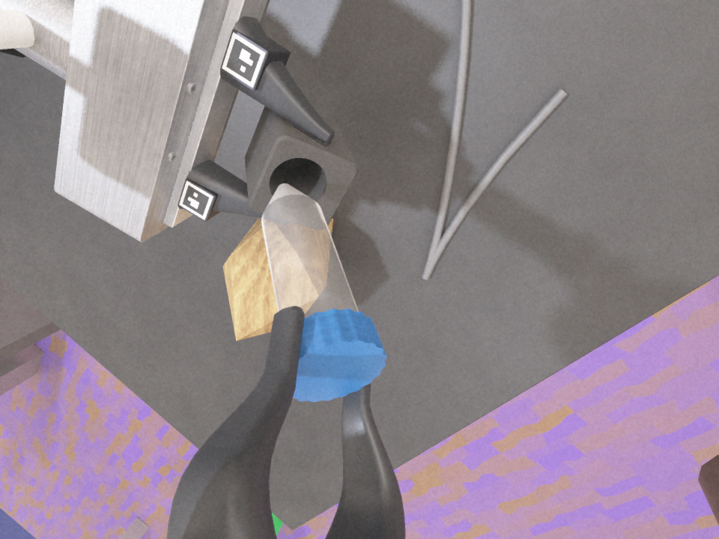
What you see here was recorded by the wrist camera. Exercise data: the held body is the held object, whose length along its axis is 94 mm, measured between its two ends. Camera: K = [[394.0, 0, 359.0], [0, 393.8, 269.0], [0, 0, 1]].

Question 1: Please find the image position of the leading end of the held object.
[284, 189]

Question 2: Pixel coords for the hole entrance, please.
[298, 184]

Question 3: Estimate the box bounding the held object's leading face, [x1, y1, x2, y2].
[277, 183, 291, 195]

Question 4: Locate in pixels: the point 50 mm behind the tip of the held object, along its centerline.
[305, 266]

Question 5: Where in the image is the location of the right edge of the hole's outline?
[326, 178]

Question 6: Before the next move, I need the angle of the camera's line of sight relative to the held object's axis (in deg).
34°

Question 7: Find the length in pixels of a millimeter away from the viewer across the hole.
1.9

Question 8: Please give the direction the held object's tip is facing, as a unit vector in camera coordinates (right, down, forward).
[-0.28, -0.69, 0.66]

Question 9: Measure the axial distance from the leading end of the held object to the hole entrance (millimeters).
9.9 mm

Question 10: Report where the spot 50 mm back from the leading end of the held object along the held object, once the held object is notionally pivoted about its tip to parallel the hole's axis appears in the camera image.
[300, 262]

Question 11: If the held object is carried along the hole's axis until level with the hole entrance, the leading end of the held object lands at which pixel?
[281, 178]

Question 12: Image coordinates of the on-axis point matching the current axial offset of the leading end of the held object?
[301, 195]

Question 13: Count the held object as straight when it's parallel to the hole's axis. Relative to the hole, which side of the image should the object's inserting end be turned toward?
Right

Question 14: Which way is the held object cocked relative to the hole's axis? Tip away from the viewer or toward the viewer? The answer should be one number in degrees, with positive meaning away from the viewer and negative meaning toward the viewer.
-3

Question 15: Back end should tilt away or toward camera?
toward

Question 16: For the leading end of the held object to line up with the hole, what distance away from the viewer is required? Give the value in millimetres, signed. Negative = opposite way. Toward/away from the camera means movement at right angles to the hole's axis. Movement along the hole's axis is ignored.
5.1

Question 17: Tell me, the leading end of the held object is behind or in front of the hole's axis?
in front
